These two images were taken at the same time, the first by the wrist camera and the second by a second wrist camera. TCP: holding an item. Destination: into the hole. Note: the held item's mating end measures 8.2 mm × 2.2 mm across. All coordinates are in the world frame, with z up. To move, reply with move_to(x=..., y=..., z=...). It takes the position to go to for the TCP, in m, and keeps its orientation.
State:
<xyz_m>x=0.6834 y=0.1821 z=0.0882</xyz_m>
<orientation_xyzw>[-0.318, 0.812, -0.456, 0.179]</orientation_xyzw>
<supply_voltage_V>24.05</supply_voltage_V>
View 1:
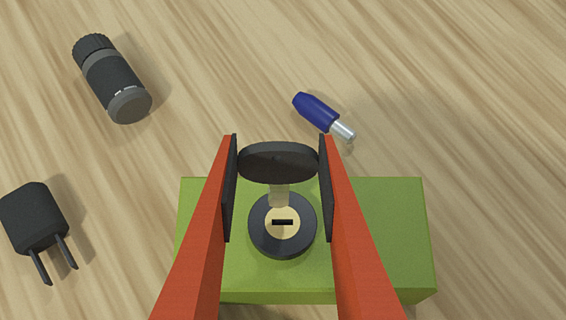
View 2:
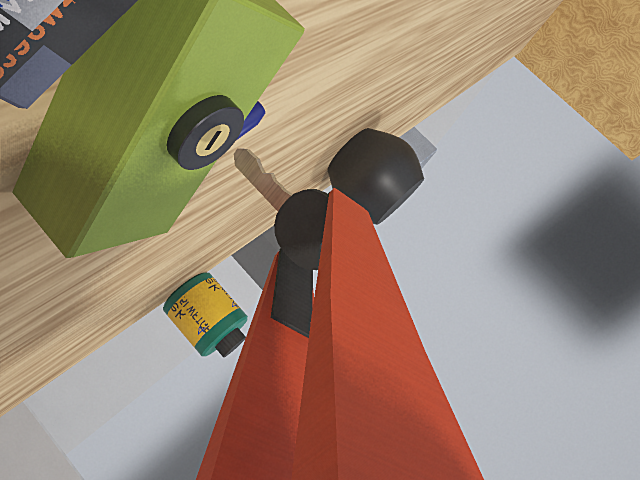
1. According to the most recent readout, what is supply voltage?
24.05 V

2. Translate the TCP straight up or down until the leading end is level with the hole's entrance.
move_to(x=0.6834, y=0.1821, z=0.0808)
